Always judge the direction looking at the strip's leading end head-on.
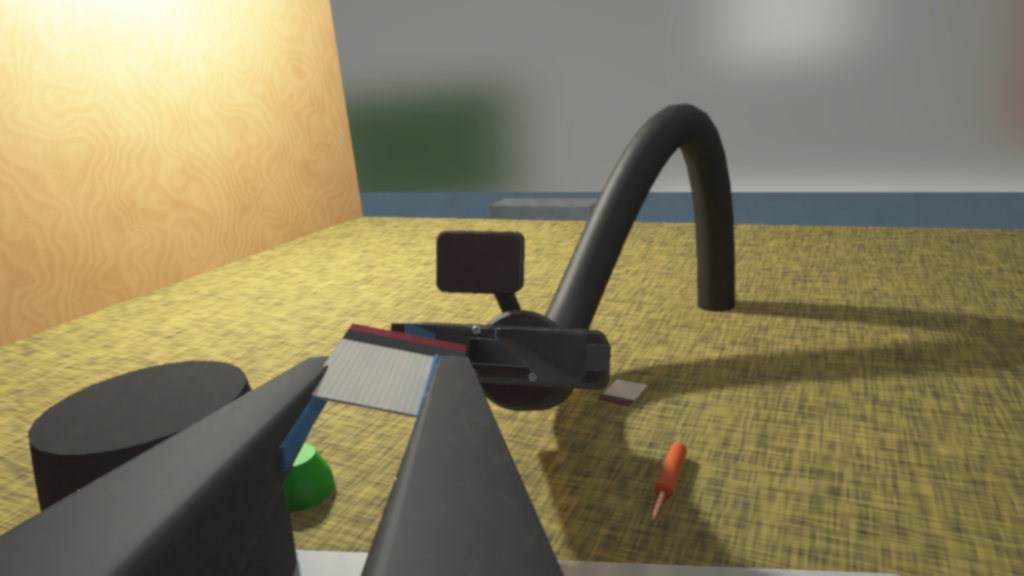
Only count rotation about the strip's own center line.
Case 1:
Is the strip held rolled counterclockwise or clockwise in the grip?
counterclockwise
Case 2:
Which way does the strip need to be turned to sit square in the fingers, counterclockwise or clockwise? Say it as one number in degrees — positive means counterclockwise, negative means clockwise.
-12
